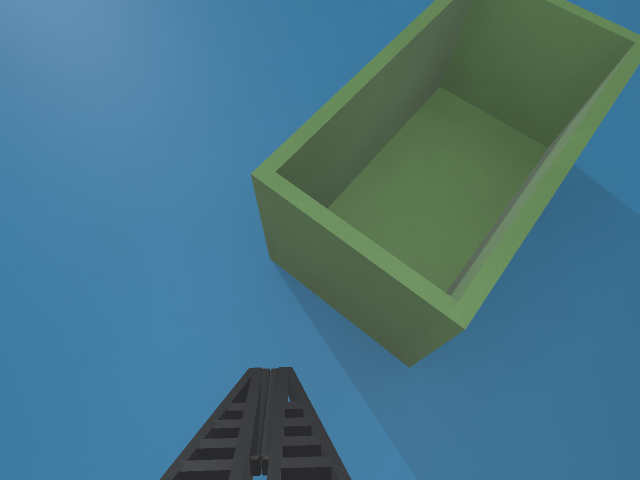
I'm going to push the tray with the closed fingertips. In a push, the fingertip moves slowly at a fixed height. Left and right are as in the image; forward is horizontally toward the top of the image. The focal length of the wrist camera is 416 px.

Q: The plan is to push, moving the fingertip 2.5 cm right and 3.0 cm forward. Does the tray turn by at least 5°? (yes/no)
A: no
